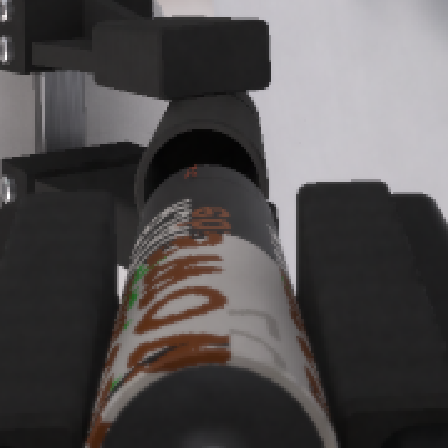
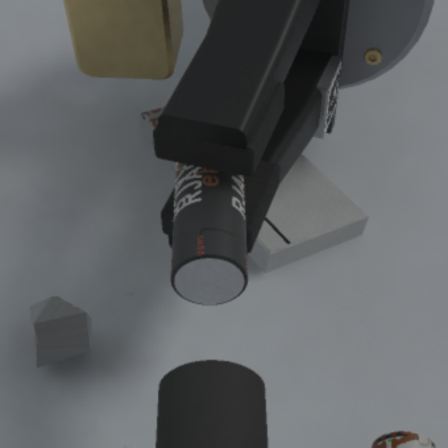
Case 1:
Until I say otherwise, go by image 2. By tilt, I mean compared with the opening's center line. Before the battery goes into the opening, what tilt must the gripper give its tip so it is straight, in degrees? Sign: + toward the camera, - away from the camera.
-2°
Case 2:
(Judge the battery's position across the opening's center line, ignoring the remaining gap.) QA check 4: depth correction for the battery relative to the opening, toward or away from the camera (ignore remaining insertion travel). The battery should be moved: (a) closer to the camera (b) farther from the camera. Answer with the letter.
a
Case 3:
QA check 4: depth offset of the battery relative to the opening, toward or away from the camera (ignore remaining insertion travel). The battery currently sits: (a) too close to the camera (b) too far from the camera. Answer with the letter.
b
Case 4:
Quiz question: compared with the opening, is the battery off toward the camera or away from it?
Away from it
